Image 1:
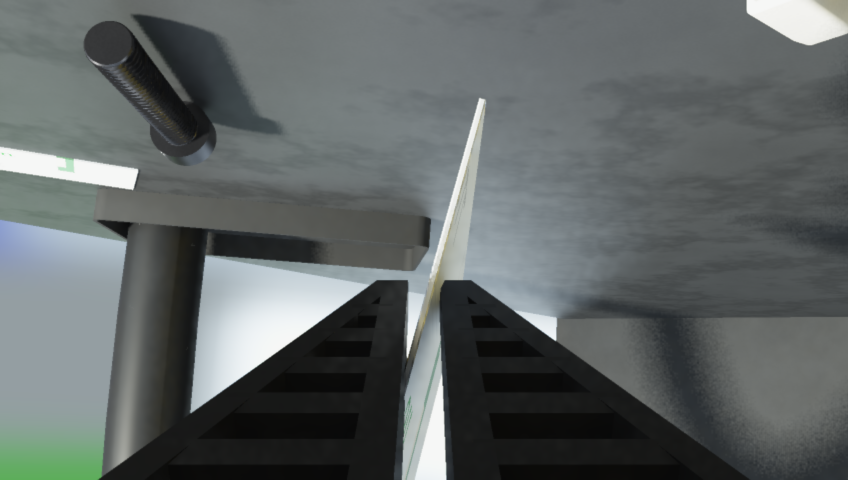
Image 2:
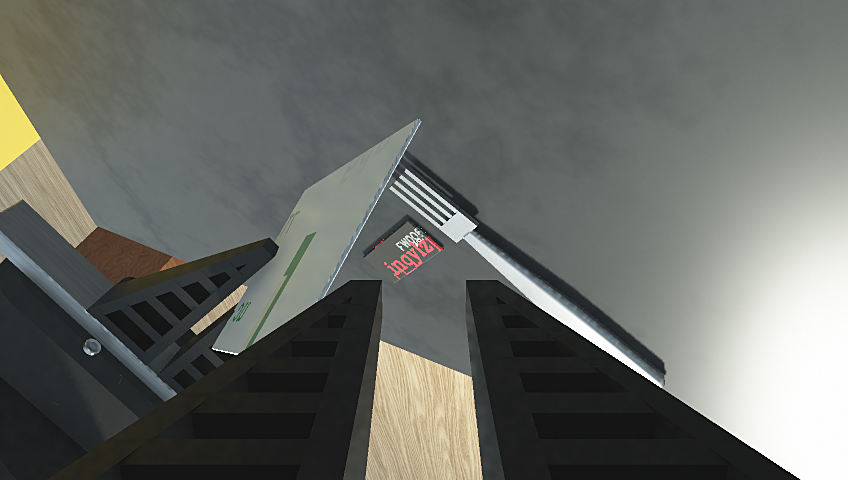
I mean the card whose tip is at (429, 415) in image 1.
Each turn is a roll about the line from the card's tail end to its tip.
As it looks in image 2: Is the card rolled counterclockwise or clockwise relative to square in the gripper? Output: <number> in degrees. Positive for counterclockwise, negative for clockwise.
14.8
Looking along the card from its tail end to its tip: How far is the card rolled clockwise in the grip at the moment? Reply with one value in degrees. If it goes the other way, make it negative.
14.8
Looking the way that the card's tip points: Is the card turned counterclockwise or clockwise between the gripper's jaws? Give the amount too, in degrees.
14.8° clockwise
